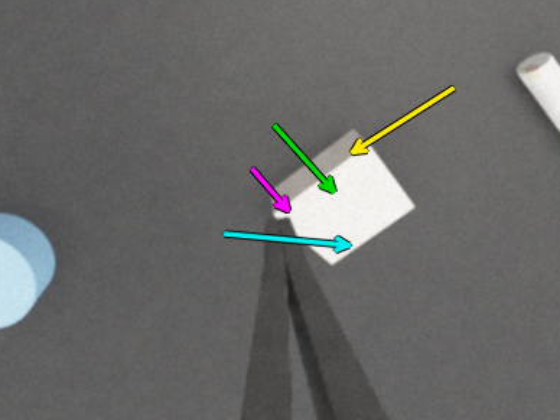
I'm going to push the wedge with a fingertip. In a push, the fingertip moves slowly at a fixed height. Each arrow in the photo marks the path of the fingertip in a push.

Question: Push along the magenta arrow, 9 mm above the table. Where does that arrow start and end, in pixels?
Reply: From (253, 169) to (287, 210)

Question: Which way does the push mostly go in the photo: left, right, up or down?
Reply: down

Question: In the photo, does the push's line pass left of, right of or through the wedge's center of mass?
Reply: Left of it

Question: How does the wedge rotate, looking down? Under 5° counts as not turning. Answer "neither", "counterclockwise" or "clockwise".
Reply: counterclockwise
